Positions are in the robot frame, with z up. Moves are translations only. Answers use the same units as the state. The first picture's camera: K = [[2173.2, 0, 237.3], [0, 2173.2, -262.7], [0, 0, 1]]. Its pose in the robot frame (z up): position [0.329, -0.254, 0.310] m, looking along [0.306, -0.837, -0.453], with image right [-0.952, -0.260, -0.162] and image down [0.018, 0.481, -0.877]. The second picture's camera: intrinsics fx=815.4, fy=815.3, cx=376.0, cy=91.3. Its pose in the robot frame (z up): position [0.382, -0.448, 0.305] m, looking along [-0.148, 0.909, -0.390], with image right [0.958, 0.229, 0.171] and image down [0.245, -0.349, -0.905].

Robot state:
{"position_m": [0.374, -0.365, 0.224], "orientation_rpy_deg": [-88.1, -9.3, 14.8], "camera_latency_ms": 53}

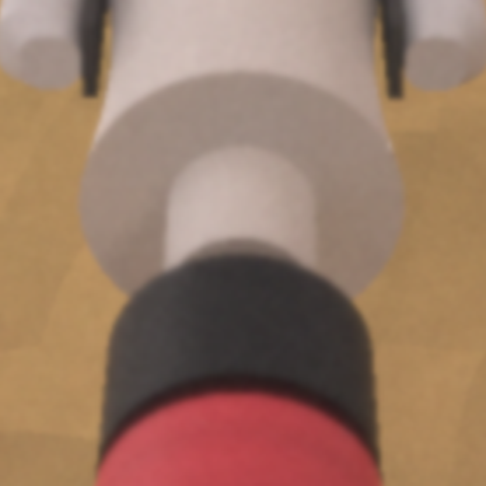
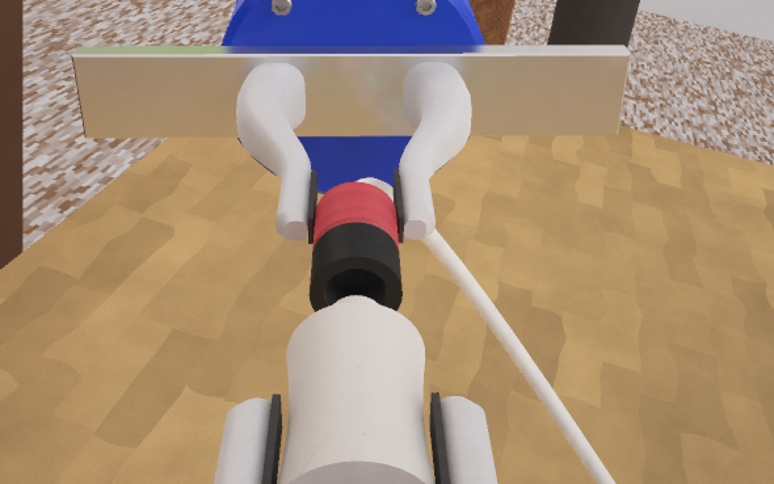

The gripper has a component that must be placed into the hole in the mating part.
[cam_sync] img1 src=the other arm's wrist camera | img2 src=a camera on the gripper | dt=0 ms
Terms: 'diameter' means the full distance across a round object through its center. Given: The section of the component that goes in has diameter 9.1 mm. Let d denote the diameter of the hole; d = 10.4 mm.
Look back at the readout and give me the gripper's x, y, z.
[0.374, -0.365, 0.224]
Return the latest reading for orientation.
[-88.1, -9.3, 14.8]
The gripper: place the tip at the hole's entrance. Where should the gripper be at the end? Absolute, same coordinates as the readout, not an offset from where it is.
[0.373, -0.360, 0.224]
